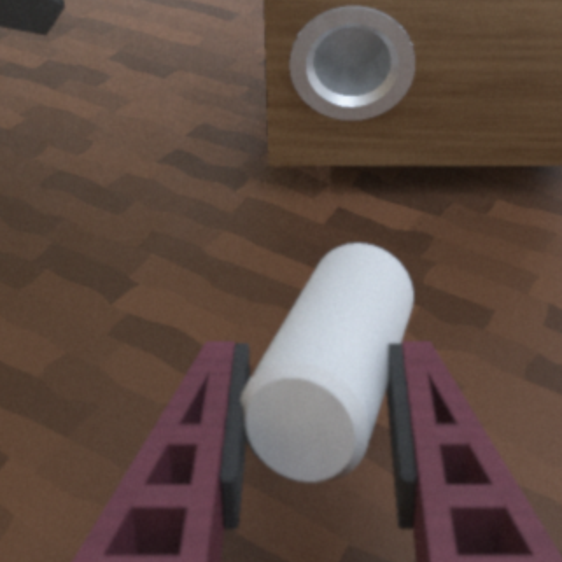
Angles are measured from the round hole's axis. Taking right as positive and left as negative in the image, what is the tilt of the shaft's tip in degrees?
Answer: 13°
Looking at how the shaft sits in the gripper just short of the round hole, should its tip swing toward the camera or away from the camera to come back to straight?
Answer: Its tip should swing 16° toward the camera.
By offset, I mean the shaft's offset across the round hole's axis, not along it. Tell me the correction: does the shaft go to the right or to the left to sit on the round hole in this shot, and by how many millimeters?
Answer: To the right, 1.0 millimeters
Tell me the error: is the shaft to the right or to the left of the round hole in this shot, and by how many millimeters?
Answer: To the left, 1.0 millimeters
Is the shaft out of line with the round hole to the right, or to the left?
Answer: left
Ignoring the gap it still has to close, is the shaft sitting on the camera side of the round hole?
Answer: No
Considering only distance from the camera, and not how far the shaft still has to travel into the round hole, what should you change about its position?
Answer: Move it closer to the camera
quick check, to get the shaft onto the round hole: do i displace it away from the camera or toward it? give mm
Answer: toward the camera, 7.8 mm
